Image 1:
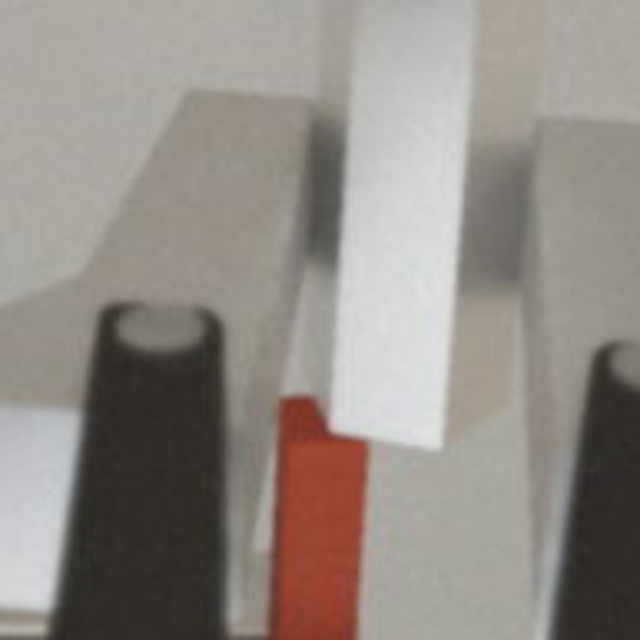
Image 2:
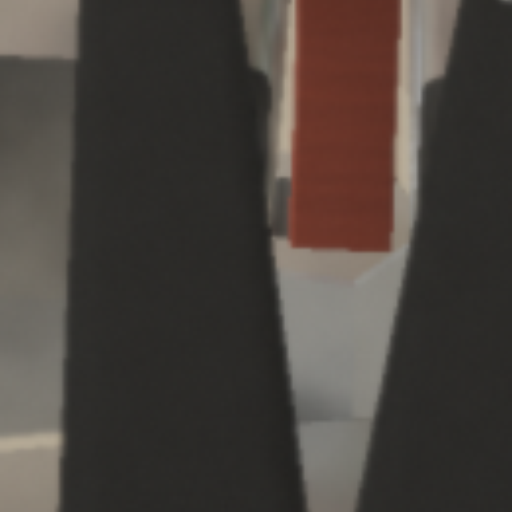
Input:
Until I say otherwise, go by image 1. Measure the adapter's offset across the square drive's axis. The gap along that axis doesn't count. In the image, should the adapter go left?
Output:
Yes
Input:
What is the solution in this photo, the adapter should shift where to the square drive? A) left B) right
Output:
A
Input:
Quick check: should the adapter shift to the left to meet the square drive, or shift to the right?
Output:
It should shift to the left.
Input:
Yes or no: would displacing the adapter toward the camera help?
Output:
No
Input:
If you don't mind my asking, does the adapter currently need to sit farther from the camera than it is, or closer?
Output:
farther
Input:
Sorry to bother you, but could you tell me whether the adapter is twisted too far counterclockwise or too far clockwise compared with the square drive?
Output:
Counterclockwise
